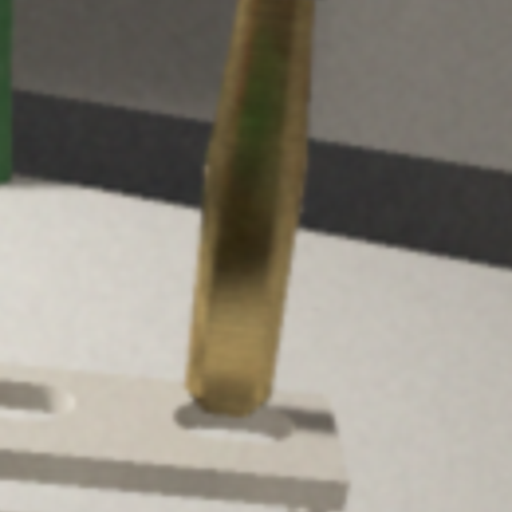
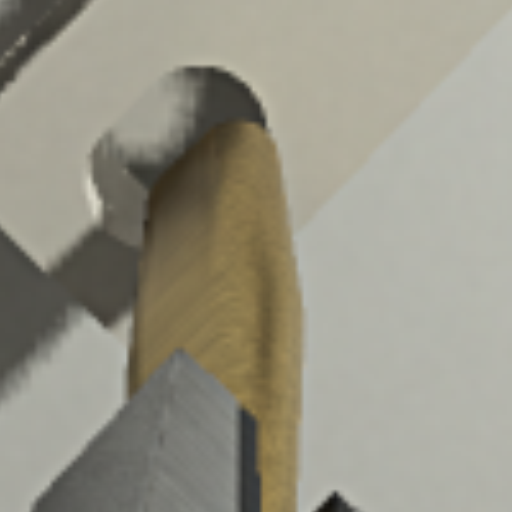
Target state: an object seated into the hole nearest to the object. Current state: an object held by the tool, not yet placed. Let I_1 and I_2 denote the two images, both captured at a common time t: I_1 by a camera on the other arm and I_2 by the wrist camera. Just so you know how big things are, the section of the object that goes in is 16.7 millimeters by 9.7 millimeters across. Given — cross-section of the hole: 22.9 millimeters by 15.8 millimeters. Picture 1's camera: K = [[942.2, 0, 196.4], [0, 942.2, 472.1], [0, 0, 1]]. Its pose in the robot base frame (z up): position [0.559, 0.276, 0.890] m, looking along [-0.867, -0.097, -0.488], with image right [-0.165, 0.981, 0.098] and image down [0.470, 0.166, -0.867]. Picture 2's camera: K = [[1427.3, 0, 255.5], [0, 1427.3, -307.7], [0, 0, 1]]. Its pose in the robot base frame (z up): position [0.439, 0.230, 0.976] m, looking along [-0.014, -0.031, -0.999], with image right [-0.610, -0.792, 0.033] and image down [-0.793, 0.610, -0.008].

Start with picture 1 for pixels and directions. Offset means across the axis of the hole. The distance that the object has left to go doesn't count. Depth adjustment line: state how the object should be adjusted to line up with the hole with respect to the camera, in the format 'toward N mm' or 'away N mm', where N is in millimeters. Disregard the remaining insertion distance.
toward 4.2 mm
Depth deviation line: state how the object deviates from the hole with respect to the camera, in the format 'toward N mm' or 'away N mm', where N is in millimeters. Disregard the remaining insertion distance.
away 4.2 mm
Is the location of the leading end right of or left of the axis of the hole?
left
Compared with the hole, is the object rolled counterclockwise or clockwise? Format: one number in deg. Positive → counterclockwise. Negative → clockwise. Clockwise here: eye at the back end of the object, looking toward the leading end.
-2.3
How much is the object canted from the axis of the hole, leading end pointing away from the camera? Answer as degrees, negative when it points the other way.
0.0
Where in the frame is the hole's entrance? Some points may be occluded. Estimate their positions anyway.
(234, 420)
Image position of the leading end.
(225, 409)
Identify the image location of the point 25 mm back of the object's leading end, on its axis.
(241, 282)
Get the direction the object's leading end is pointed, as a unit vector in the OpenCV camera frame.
[-0.10, 0.87, 0.49]
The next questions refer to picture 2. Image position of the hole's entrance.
(176, 157)
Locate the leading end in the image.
(213, 173)
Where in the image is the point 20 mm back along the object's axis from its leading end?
(214, 239)
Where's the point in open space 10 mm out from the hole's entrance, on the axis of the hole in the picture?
(174, 187)
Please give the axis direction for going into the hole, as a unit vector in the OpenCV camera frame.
[-0.03, 0.01, 1.00]
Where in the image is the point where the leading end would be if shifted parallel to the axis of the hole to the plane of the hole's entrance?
(213, 173)
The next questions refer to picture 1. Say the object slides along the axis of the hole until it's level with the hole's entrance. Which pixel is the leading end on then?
(225, 410)
